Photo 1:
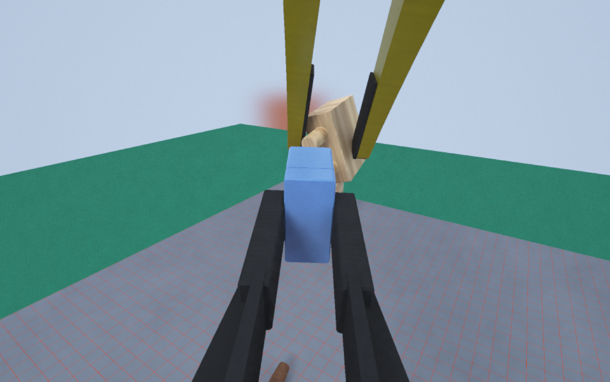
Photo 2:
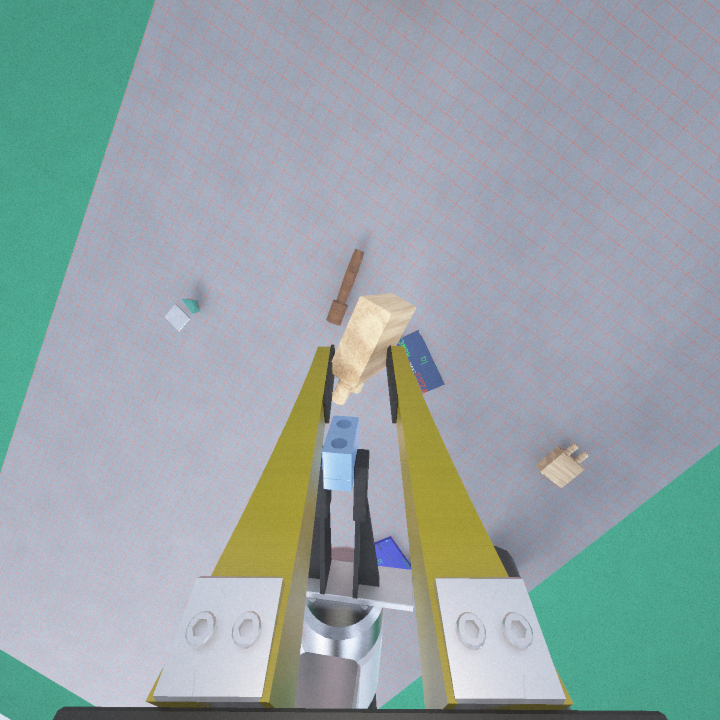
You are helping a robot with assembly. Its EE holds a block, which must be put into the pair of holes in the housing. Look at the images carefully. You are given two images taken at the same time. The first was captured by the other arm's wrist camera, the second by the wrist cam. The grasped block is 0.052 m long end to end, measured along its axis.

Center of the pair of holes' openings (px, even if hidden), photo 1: [308, 186]
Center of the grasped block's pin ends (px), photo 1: [314, 162]
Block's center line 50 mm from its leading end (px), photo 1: [348, 129]
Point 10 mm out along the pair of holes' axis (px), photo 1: [309, 174]
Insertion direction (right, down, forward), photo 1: [-0.02, 0.50, -0.87]
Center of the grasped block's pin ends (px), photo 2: [346, 395]
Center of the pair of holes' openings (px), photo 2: [341, 433]
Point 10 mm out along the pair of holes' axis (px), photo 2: [341, 417]
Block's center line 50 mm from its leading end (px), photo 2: [389, 304]
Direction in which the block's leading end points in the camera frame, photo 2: [-0.40, 0.83, 0.40]
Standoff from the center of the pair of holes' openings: 22.6 mm
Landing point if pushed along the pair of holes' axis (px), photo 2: [346, 432]
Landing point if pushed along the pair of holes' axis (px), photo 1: [314, 188]
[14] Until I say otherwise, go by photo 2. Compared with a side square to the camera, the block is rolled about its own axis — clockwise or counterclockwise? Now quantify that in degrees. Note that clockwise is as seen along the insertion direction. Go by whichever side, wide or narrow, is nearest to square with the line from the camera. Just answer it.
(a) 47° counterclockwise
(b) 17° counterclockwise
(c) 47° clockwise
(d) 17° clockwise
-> d
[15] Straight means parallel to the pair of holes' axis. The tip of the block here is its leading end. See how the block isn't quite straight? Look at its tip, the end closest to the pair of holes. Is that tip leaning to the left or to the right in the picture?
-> Left
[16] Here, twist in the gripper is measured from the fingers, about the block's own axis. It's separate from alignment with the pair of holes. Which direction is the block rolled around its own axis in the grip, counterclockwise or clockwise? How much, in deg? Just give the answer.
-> Clockwise, 28°
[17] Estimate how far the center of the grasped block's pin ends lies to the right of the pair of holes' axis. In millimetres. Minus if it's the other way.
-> 2.3
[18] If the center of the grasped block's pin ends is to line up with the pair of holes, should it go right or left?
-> Left
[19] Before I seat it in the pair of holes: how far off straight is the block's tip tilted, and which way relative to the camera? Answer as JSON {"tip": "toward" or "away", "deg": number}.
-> {"tip": "away", "deg": 4}
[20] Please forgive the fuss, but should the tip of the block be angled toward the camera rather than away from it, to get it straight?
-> Yes
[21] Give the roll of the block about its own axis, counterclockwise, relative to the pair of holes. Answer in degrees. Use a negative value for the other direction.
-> -22
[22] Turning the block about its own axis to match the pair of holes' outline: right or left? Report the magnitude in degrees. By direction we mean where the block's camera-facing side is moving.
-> Right, 22°
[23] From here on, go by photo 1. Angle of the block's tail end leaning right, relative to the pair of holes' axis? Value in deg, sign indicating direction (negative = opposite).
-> 23
